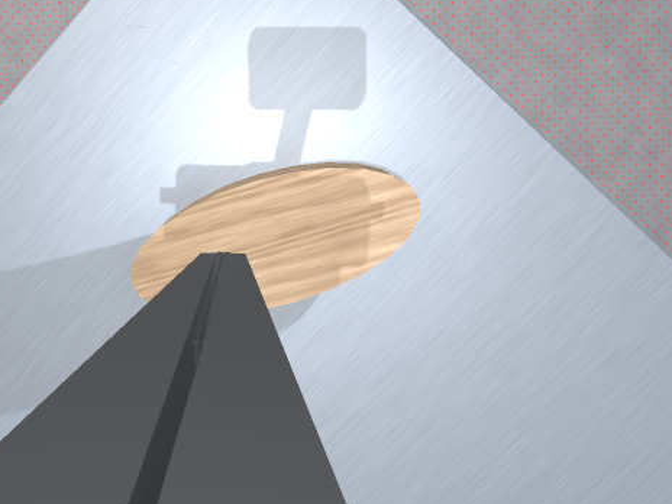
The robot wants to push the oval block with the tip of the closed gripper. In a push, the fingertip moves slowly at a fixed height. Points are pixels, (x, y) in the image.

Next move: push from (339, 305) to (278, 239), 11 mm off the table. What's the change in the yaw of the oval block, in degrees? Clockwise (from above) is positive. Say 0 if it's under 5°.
0
